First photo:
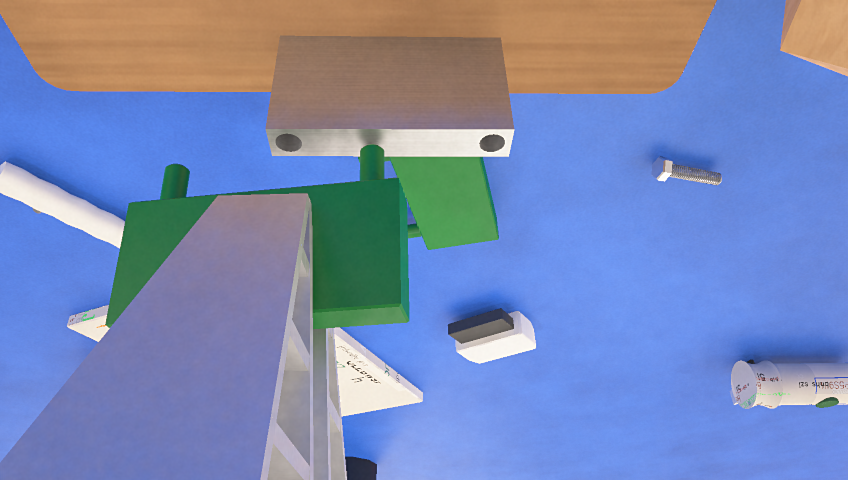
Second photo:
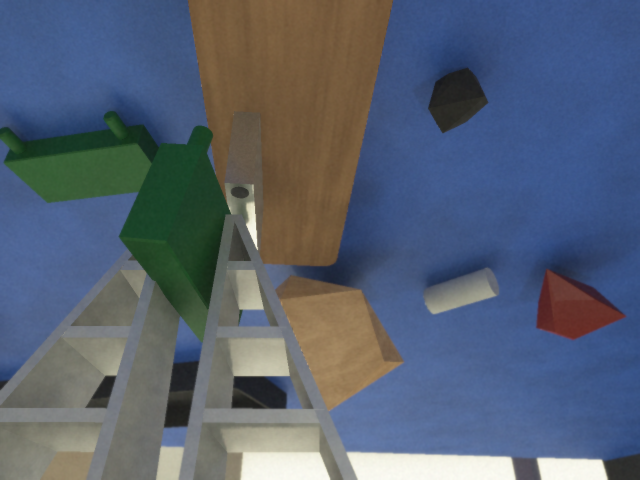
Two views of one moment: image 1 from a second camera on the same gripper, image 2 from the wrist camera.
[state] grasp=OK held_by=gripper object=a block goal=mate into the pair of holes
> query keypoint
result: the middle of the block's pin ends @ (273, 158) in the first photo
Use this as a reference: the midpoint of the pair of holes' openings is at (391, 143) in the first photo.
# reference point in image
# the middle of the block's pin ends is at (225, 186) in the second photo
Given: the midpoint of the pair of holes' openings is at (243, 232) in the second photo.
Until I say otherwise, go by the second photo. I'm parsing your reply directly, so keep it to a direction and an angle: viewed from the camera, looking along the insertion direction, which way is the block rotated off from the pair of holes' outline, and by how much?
counterclockwise 9°
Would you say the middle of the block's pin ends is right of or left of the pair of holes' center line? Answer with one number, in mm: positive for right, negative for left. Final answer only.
-6.4
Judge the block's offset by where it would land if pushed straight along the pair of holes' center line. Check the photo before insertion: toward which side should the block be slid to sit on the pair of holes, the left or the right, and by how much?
The right, 6.4 mm
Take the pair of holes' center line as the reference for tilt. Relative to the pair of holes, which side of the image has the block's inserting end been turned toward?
Right
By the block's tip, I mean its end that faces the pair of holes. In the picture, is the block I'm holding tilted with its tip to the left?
No
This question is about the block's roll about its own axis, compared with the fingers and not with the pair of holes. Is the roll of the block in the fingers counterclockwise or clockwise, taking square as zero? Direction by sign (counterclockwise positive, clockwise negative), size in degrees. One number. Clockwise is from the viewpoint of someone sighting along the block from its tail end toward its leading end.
5
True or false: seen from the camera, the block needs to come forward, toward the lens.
False
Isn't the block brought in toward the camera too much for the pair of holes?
Yes
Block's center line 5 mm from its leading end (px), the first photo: (271, 181)
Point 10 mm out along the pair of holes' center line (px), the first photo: (391, 184)
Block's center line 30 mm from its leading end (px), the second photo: (190, 290)
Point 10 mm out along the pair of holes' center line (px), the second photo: (240, 261)
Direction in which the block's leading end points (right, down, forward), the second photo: [0.15, -0.83, 0.53]
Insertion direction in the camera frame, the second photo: [0.00, -0.85, 0.53]
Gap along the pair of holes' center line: 0.9 mm
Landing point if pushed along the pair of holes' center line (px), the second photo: (225, 184)
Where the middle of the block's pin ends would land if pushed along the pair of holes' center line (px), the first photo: (274, 155)
